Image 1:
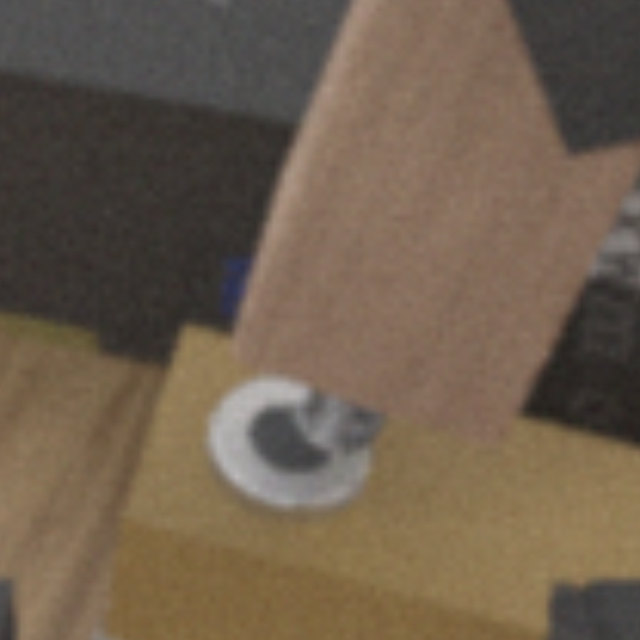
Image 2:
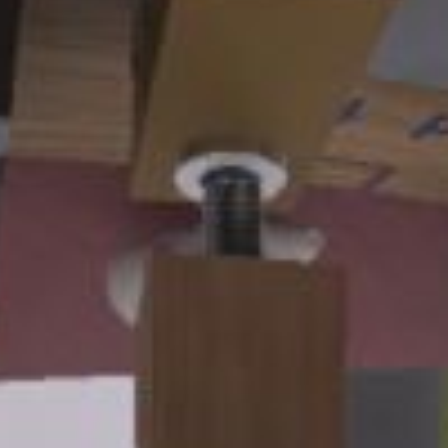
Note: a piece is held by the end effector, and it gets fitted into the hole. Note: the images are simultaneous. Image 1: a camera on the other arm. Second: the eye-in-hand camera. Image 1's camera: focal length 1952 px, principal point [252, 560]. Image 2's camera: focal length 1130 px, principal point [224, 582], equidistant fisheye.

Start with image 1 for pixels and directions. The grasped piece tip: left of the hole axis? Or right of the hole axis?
Right

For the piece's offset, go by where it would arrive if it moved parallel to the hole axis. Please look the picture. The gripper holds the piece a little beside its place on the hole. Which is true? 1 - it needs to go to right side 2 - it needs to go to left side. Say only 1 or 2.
2

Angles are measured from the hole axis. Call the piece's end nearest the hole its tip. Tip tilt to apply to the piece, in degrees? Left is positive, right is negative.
-5°

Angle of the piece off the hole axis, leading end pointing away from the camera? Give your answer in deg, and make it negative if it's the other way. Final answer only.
0
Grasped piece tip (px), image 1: [337, 421]
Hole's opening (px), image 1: [292, 437]
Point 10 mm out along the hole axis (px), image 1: [307, 382]
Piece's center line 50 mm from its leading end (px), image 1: [479, 103]
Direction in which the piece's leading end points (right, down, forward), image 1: [-0.23, 0.54, 0.81]
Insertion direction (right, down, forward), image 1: [-0.16, 0.56, 0.81]
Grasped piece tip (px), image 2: [232, 191]
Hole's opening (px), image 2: [230, 181]
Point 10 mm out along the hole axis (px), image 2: [230, 233]
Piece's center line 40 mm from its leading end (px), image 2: [236, 414]
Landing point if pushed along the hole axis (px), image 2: [232, 168]
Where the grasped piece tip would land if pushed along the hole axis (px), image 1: [329, 444]
